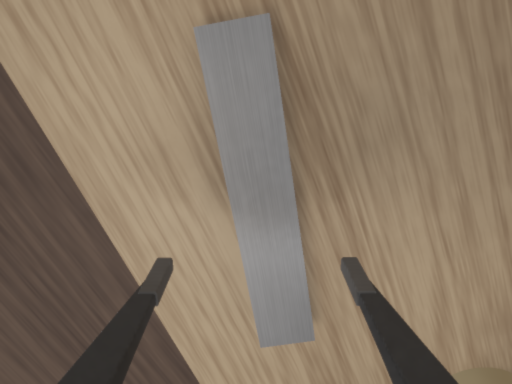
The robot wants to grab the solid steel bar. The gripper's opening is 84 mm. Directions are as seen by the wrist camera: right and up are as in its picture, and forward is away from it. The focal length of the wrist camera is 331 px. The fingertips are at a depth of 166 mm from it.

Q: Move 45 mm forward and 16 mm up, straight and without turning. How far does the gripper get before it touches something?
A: All the way
